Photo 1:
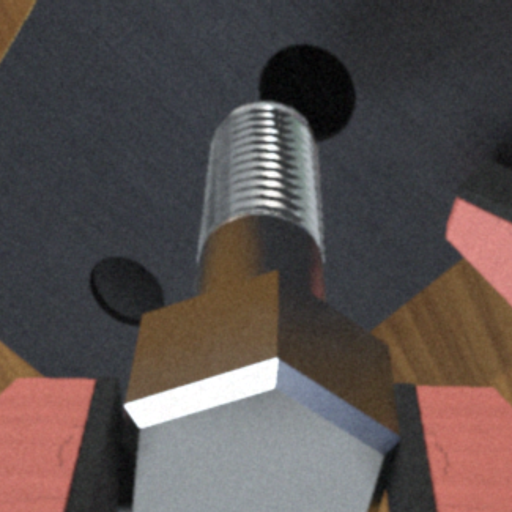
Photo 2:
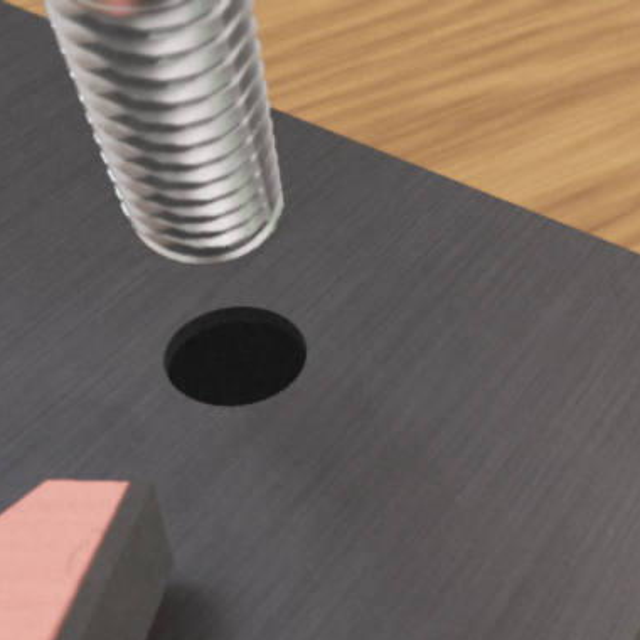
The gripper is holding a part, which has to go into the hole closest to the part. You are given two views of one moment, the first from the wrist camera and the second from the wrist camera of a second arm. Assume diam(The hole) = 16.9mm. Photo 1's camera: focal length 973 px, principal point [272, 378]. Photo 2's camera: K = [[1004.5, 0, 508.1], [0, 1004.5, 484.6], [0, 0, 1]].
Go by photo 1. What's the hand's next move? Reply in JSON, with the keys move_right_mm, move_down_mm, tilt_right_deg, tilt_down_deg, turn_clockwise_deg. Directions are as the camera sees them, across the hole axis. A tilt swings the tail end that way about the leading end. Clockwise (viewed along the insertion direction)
{"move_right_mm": 0.2, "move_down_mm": 0.1, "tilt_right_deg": -17, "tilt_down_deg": 0, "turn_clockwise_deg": 0}

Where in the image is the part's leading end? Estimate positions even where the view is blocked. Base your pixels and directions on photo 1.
[264, 149]

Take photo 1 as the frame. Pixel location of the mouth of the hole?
[306, 94]

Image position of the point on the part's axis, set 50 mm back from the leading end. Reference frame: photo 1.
[258, 350]

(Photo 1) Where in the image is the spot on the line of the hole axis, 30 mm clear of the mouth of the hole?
[247, 174]

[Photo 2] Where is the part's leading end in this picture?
[205, 204]

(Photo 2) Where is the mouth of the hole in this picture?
[236, 354]

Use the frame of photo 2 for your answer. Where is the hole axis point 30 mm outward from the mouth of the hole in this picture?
[190, 134]

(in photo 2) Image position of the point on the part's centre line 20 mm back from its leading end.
[167, 61]

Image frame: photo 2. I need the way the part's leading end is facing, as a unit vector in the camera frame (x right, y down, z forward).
[-0.12, 0.34, 0.93]

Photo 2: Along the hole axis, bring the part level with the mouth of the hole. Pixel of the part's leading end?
[236, 352]

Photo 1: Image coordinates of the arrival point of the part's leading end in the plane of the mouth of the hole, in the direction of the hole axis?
[305, 94]
